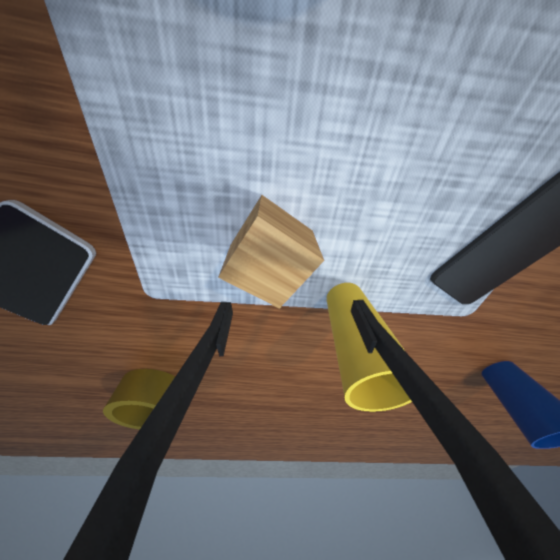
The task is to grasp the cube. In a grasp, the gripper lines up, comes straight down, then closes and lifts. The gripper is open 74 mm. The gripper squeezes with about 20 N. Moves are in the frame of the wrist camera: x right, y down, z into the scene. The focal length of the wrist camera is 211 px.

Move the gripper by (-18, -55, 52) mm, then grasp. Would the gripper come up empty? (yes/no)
yes

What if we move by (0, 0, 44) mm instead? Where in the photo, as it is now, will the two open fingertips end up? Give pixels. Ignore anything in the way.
(244, 300) and (333, 299)

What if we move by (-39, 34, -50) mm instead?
(100, 415) and (295, 410)

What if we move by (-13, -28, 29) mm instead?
(223, 265) and (321, 263)

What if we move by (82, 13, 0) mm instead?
(364, 327) and (482, 325)

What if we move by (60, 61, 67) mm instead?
(313, 363) and (391, 362)

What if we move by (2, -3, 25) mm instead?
(242, 298) and (342, 297)

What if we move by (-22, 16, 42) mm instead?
(217, 320) and (308, 319)

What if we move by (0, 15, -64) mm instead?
(186, 381) and (418, 375)
